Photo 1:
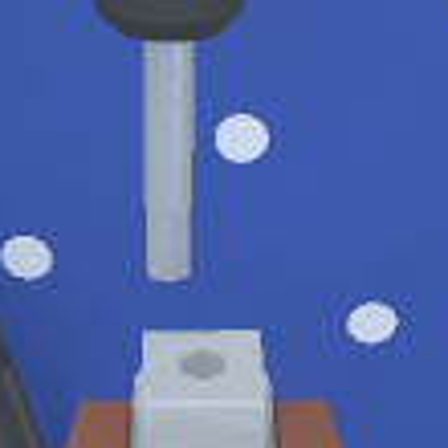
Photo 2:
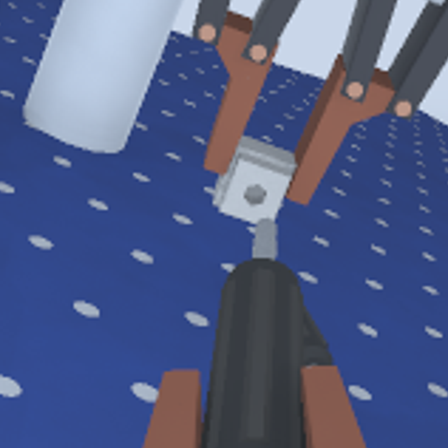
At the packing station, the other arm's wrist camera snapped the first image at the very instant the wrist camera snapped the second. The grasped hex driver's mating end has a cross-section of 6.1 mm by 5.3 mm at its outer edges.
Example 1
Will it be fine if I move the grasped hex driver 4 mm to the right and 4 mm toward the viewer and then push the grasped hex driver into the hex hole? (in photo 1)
No. Tilt the grasped hex driver's back end 7° toward the viewer, pivoting on its tip. Roll it 9° clockwise, as seen from its back end. Then make that move, and guide it straight in.
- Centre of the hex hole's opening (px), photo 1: (202, 364)
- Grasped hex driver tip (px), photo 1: (167, 274)
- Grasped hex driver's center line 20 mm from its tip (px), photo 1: (168, 127)
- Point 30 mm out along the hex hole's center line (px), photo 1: (201, 161)
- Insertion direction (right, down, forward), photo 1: [0.00, 0.95, 0.32]
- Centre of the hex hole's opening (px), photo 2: (255, 195)
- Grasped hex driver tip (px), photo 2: (265, 226)
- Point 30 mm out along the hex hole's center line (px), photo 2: (257, 232)
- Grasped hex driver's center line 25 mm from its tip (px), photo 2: (263, 270)
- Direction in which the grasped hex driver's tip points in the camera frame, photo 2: [0.03, -0.31, 0.95]
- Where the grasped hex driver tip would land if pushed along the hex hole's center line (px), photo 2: (264, 212)
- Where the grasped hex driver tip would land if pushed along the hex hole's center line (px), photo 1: (169, 348)
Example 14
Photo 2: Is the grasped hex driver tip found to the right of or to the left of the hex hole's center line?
Right
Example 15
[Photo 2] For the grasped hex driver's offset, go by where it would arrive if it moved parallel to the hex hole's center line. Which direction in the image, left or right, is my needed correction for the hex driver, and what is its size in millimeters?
Left, 2 mm
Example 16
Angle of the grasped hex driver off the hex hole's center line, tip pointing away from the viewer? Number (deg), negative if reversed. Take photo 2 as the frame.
-6
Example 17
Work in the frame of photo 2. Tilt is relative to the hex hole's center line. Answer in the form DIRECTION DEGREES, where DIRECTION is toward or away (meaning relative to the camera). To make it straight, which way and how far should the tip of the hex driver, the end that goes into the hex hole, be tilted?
away 6
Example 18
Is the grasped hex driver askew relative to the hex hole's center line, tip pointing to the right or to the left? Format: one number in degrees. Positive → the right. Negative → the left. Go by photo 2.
4
